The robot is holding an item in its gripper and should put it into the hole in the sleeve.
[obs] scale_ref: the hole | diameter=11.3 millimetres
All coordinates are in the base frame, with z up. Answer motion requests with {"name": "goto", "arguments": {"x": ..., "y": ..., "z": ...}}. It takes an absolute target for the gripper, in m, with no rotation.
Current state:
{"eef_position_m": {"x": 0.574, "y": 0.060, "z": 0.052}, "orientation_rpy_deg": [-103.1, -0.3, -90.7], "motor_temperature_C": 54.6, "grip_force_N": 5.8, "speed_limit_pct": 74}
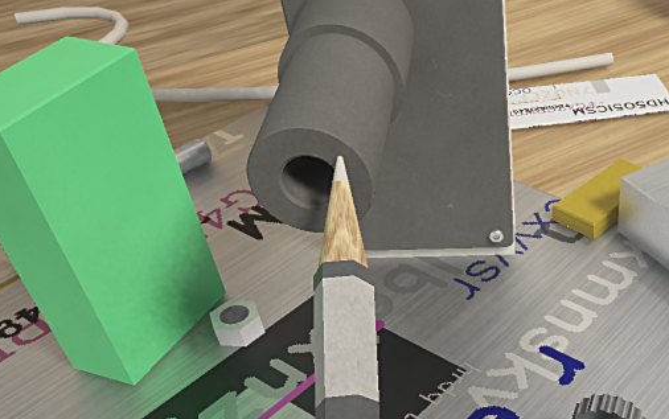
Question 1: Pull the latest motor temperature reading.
54.6 C
